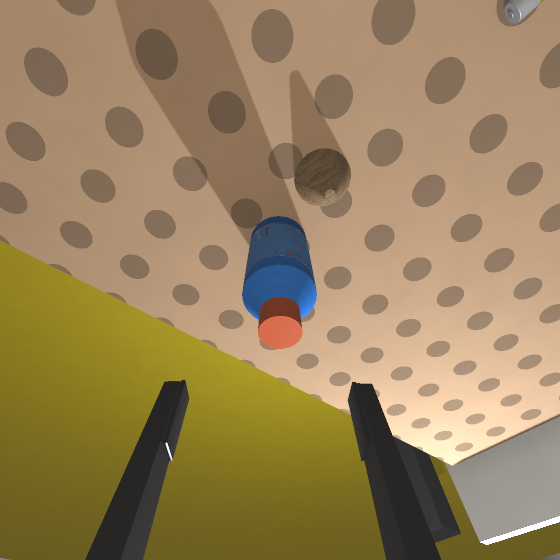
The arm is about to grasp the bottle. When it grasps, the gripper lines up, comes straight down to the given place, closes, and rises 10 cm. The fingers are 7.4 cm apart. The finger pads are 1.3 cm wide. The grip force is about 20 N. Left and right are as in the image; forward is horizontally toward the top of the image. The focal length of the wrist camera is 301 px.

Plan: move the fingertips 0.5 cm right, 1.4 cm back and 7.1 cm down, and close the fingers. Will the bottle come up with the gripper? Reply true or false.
true

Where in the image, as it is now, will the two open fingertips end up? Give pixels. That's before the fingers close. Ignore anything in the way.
(224, 312) and (332, 314)

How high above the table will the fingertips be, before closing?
10.7 cm

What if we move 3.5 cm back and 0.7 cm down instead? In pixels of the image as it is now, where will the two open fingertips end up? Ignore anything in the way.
(201, 418) and (338, 420)

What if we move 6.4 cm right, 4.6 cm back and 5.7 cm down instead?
(310, 360) and (415, 362)
